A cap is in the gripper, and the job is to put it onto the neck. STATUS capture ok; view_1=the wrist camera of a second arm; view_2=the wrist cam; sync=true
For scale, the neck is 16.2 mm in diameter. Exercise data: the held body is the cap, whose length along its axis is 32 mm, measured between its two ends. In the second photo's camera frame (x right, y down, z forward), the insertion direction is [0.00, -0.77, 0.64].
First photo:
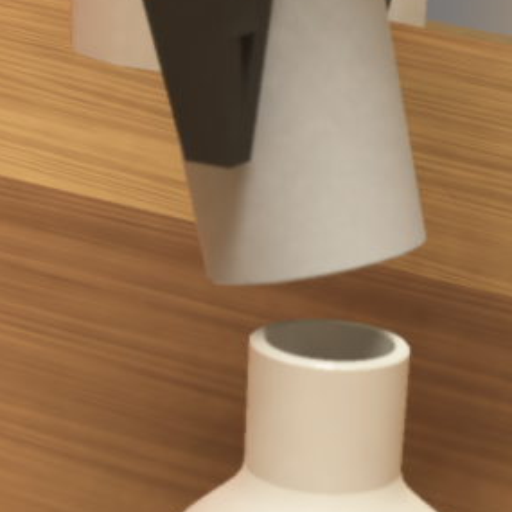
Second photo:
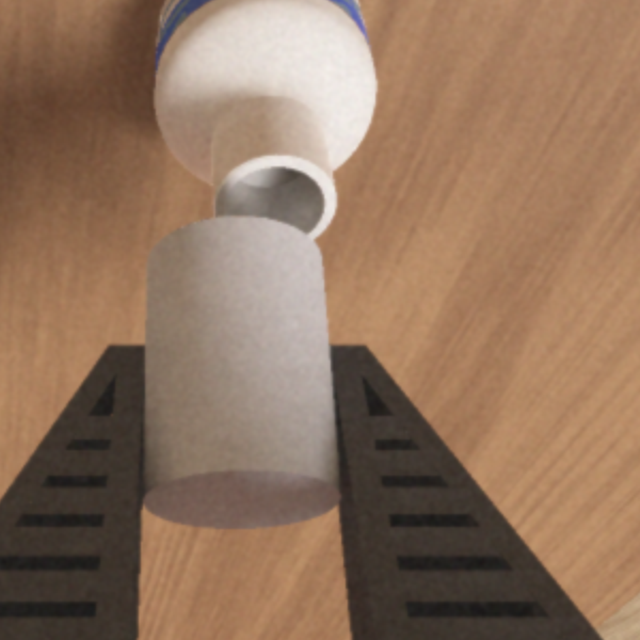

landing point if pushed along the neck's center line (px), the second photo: (232, 231)
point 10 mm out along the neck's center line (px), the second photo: (278, 260)

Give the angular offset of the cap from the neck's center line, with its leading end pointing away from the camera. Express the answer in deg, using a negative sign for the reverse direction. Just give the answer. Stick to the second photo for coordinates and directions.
-15

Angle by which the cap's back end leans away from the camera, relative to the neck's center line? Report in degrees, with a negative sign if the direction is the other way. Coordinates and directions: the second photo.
15
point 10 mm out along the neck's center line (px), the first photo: (336, 243)
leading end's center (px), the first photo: (317, 259)
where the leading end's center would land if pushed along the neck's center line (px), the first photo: (314, 321)

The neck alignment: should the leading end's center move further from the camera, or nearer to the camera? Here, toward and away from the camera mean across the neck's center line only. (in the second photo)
nearer
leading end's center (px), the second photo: (233, 265)
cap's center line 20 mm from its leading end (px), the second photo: (238, 407)
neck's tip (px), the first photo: (330, 341)

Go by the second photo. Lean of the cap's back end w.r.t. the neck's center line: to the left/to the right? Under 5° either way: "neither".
neither

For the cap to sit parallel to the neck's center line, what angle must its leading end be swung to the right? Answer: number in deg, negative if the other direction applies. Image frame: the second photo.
-1
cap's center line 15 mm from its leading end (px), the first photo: (288, 109)
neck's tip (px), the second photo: (274, 208)
